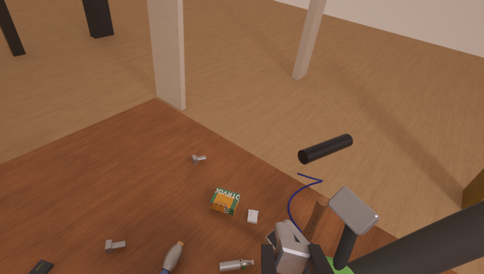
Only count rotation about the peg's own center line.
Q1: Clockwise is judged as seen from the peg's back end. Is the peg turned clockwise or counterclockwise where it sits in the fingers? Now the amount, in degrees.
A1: 18° clockwise
